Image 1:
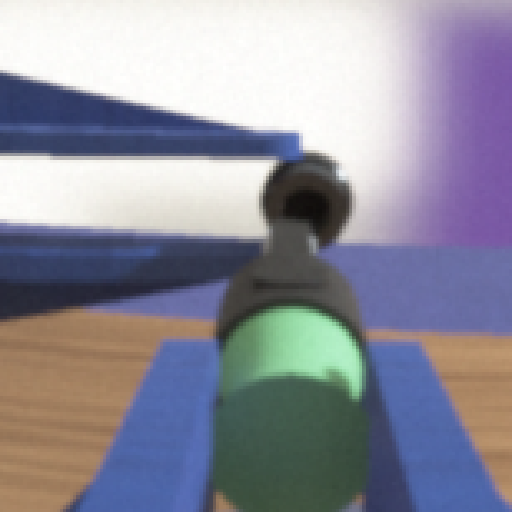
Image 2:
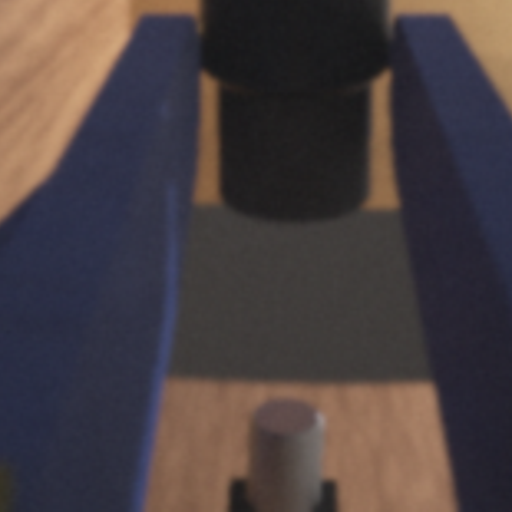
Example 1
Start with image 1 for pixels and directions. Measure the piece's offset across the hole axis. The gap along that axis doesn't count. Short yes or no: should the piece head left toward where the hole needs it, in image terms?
No
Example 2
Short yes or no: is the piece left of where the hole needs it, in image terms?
Yes
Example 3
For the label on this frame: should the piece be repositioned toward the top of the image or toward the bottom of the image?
Top
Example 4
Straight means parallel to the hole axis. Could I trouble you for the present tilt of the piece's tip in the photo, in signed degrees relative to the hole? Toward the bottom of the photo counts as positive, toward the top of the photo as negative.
-2°
